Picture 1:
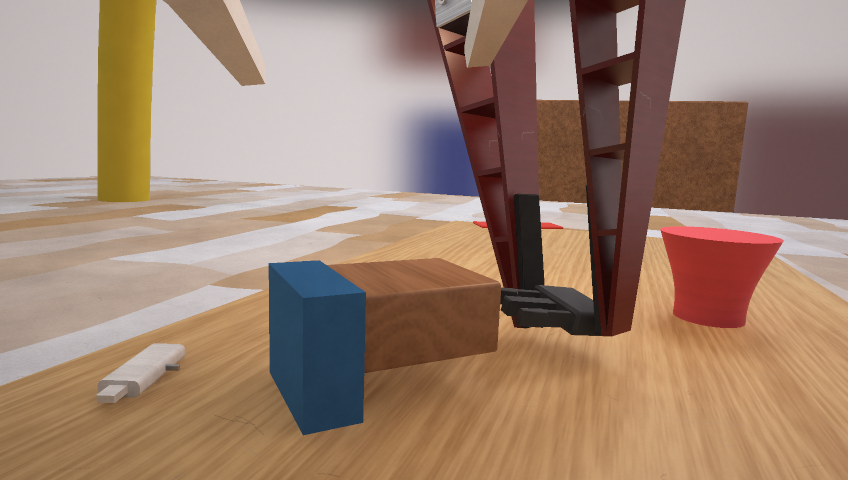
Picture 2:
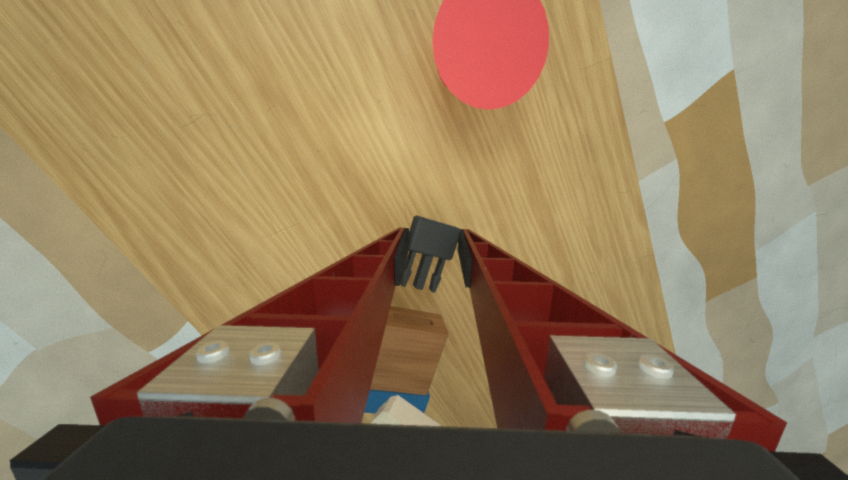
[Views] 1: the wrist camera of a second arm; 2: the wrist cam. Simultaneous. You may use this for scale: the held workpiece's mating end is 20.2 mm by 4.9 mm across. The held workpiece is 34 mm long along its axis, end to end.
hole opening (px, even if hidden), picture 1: (464, 300)
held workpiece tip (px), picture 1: (504, 305)
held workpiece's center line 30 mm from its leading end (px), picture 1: (581, 310)
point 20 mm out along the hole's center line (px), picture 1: (521, 294)
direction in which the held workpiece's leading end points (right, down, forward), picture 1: [-0.90, -0.10, -0.43]
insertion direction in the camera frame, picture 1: [-0.89, 0.04, -0.46]
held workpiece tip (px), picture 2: (417, 287)
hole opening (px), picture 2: (413, 319)
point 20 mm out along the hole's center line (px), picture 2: (424, 283)
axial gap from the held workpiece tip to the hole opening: 15.5 mm
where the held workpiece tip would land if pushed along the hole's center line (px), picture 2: (409, 314)
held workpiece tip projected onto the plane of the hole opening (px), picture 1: (460, 310)
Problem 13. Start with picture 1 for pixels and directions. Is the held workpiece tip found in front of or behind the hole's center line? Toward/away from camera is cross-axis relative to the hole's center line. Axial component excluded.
behind
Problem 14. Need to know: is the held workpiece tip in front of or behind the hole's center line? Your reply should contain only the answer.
behind
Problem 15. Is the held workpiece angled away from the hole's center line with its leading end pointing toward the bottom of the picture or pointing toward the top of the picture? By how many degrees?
up, 8.5 degrees
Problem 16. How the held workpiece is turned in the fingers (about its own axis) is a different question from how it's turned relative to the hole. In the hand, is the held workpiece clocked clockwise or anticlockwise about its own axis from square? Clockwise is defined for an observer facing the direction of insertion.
anticlockwise
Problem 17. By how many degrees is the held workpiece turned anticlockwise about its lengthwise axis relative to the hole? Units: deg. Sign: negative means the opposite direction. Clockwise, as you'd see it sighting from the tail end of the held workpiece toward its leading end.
8.0
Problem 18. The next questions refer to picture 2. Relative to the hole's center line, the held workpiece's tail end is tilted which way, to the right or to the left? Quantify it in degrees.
right, 0.6 degrees
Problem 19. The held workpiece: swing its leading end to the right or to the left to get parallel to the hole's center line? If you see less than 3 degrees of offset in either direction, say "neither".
neither
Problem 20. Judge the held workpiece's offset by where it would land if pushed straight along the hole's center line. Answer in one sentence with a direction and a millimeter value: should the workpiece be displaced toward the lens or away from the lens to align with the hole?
It should be displaced 2.8 mm toward the lens.
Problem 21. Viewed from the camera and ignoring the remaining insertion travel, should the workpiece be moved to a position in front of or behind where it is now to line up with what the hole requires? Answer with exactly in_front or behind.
in_front
